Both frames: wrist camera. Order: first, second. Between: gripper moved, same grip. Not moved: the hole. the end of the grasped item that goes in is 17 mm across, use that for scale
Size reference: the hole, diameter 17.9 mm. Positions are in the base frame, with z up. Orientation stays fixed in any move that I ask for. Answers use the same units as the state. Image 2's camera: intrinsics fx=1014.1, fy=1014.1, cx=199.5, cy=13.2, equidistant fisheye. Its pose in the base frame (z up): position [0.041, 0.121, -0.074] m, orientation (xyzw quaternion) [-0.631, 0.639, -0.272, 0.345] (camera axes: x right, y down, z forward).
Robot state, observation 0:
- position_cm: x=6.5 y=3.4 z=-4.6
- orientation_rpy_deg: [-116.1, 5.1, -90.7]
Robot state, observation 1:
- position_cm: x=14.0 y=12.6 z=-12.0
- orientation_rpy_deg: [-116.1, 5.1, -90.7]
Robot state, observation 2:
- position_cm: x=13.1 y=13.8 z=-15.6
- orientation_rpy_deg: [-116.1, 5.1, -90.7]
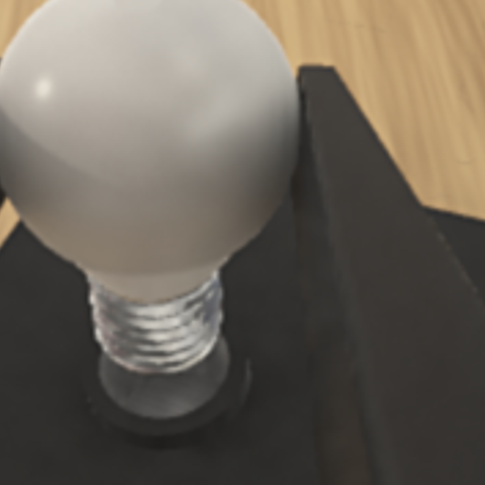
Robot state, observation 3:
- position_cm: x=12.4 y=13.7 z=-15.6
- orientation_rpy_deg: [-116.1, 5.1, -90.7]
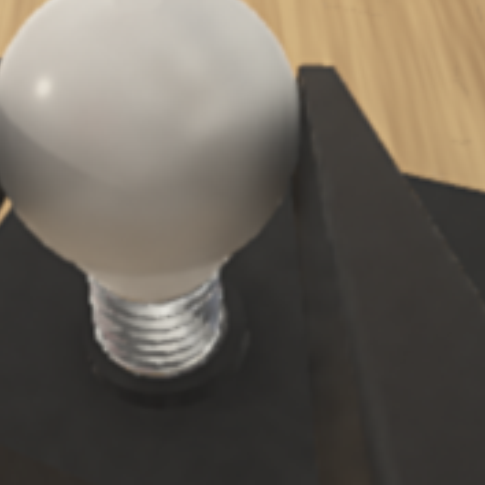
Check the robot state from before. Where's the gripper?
x=12.4 y=13.7 z=-15.6
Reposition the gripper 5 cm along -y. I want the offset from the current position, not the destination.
x=0.0 y=-5.0 z=0.0
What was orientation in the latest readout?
[-116.1, 5.1, -90.7]
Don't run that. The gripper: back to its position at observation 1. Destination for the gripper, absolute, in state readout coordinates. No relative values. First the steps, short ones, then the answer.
Now at x=12.4 y=13.7 z=-15.6
Move by x=1.6 y=-1.1 z=3.6
x: 12.4 + 1.6 = 14.0
y: 13.7 - 1.1 = 12.6
z: -15.6 + 3.6 = -12.0
So: x=14.0 y=12.6 z=-12.0
